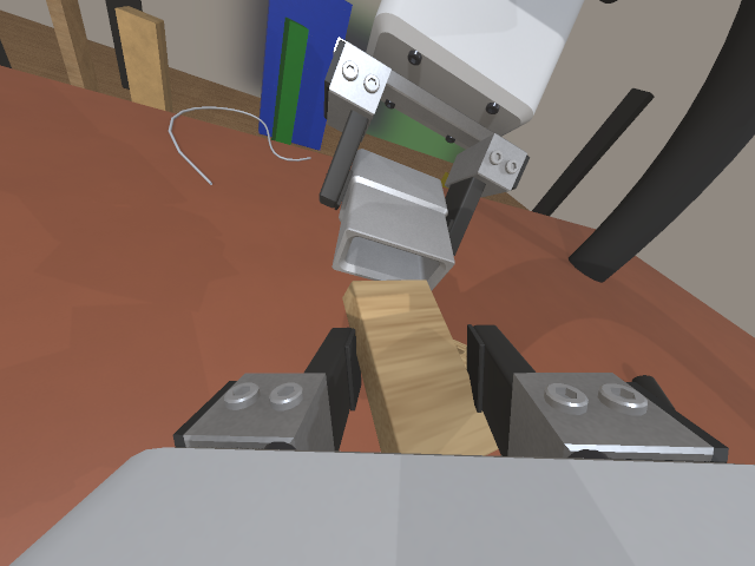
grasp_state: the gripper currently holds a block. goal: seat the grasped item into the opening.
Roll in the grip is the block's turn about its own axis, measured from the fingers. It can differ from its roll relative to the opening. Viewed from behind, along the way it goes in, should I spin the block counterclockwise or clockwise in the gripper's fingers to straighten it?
counterclockwise
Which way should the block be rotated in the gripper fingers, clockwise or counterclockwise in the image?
Counterclockwise
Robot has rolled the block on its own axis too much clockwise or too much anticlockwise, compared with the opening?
clockwise
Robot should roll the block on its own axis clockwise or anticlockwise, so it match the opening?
anticlockwise
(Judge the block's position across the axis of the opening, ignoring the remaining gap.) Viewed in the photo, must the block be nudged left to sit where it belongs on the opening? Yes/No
No
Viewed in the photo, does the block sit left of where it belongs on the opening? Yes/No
Yes
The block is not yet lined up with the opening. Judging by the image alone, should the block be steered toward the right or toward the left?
Toward the right
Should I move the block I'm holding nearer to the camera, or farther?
I should move it nearer.
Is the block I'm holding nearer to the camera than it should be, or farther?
It's farther than it should be.
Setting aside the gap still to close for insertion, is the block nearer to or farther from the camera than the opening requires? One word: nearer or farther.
farther
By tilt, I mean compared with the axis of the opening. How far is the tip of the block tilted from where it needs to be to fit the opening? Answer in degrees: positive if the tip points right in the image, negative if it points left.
-18°
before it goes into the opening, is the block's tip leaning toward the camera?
yes
